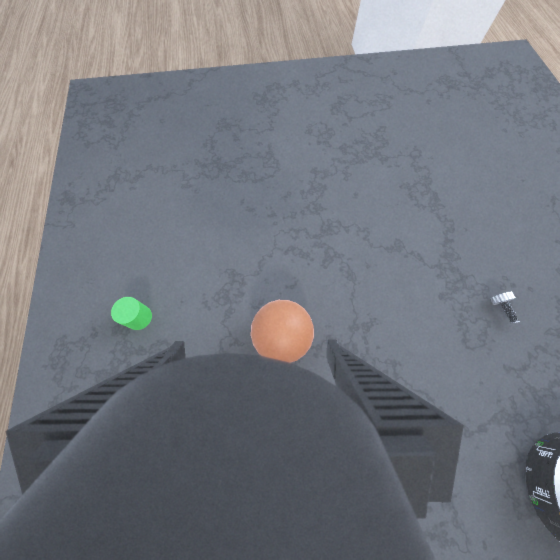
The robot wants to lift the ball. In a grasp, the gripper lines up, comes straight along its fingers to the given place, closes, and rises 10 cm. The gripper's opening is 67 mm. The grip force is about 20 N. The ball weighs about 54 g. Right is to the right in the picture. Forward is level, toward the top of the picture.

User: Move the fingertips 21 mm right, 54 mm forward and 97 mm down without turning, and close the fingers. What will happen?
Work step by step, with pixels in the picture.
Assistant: Open fingertips: (251, 301) and (328, 301)
Their height above the table: 43 mm
Way in: clear.
The fingers overlap it by 14 mm from their tips.
They meet a corner or a slope.
That's too steep for friction to hold.
Answer: It slips out as the fingers close.
